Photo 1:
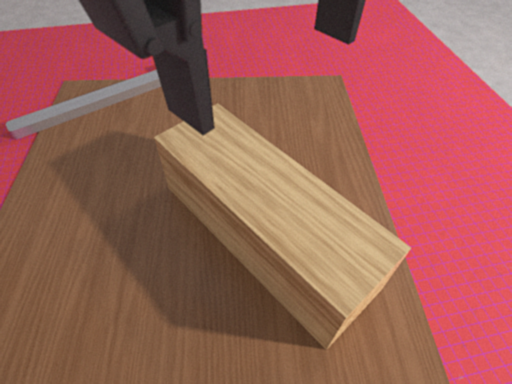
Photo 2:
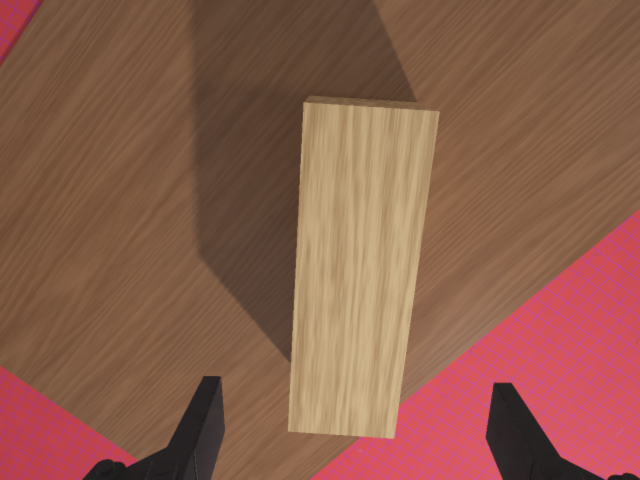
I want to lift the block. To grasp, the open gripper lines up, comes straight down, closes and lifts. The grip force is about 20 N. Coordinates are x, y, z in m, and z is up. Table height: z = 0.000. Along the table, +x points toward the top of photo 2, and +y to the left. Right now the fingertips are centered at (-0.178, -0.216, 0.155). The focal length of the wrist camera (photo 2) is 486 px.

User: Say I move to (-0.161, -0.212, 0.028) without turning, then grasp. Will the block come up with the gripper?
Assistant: Yes.

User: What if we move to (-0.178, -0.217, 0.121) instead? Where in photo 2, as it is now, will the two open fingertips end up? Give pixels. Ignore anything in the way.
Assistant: (243, 352) and (467, 357)

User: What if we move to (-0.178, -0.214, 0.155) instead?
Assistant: (219, 404) and (485, 410)
